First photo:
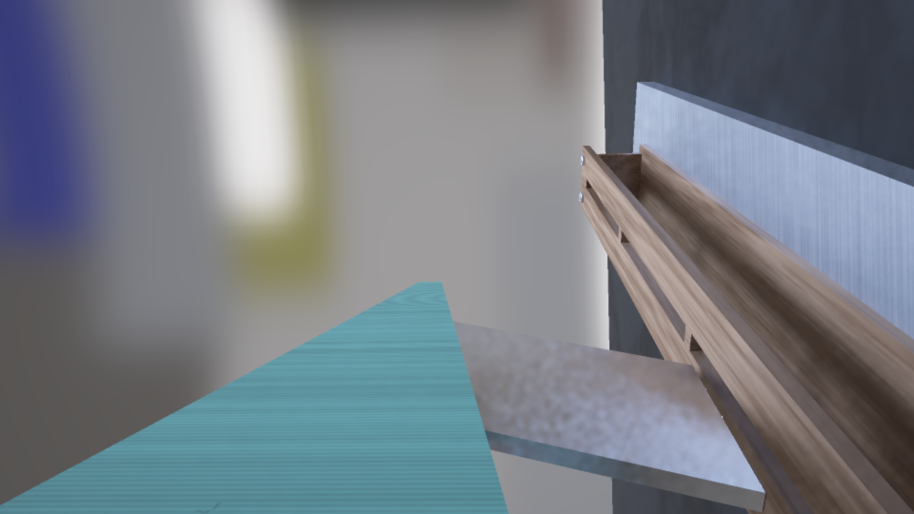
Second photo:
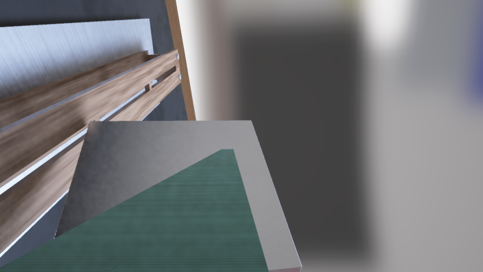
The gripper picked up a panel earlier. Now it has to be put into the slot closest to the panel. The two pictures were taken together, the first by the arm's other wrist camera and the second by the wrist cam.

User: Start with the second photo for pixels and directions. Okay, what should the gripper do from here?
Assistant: Swing the panel's back end 14.8° towards the camera, pivoting on its leading end. Turn it 17.4° clockwise, as seen from its back end. Move the panel 8.2 mm up in the image. Then guide it straight in.

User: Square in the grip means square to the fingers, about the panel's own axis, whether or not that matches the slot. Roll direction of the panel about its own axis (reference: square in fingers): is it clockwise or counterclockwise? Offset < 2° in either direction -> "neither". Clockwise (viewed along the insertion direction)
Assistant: Counterclockwise

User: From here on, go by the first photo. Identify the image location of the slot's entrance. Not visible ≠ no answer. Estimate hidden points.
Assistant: (754,439)

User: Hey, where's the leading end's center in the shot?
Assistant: (717,415)

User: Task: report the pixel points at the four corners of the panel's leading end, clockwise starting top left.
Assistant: (693,365), (766,490), (762,510), (691,376)

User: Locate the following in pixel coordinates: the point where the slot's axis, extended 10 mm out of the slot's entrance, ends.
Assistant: (693,440)

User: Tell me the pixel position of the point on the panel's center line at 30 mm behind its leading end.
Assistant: (530,377)

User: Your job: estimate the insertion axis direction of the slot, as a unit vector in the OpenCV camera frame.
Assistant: [1.00, -0.02, -0.05]

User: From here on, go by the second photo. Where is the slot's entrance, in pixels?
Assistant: (45,161)

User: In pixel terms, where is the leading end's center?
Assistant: (70,187)

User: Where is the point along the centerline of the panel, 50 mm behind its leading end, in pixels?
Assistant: (234,180)

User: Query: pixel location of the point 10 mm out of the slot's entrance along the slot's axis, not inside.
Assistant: (77,160)

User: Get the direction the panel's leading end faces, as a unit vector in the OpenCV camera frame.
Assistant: [-0.98, 0.01, -0.21]

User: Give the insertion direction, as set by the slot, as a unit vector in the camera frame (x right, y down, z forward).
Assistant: [-1.00, 0.02, 0.05]

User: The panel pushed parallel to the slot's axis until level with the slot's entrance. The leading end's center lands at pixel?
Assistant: (44,188)

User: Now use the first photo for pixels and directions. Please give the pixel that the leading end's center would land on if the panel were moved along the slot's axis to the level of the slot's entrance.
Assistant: (769,414)
